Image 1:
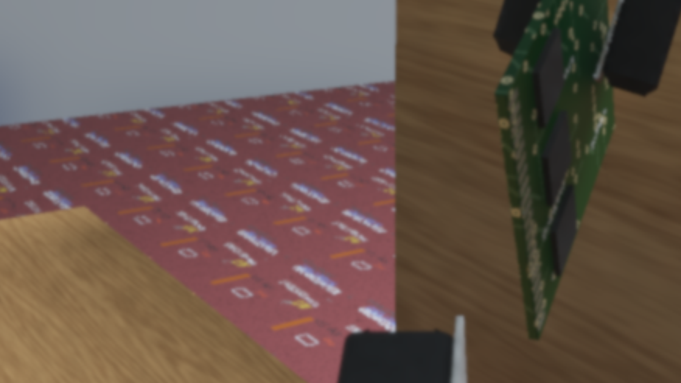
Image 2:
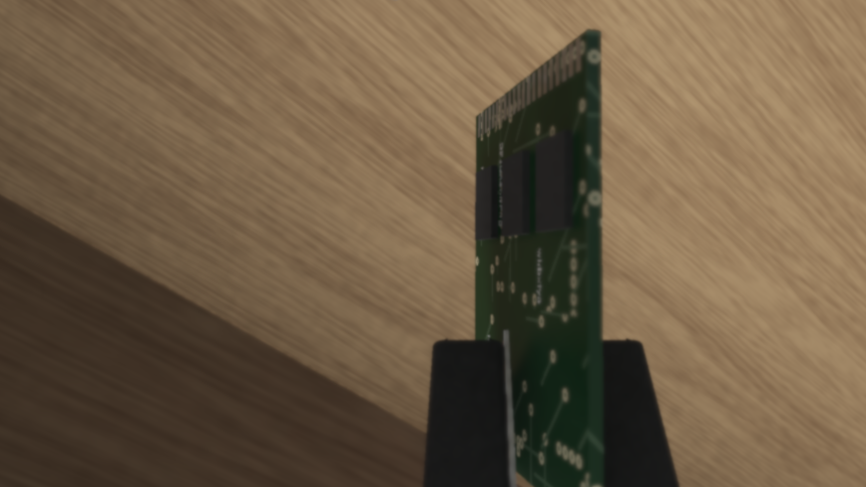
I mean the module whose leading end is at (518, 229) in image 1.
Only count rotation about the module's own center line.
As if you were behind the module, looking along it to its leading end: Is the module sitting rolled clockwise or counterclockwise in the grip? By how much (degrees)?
15 deg clockwise
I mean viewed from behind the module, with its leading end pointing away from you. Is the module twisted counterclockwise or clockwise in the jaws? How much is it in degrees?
15 deg clockwise
